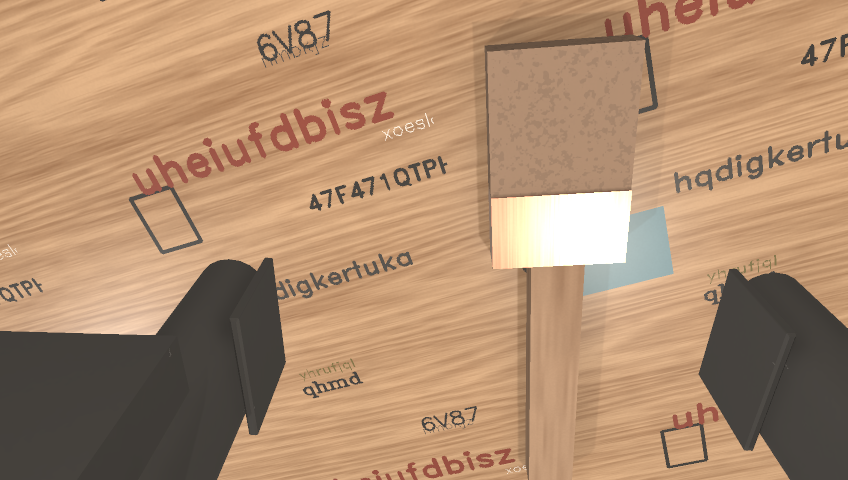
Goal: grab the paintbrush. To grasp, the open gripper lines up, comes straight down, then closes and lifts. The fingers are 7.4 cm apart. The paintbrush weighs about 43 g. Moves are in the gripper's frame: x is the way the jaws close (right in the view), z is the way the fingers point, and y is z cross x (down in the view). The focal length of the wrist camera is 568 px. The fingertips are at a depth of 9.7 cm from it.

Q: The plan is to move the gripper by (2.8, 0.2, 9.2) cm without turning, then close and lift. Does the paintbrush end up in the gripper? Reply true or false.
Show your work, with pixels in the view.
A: Open fingertips: (442, 156) and (678, 160)
Their height above the table: 0.8 cm
Way in: clear.
The fingers overlap it by 0.5 cm from their tips.
Width at the pads: 4.5 cm
Once gripped, the pads press on it head-on.
Weight: about 43 g
Center of mass: (554, 263), 3.7 cm horizontally from the middle of where it's gripped
The pads can hold that.
Answer: true
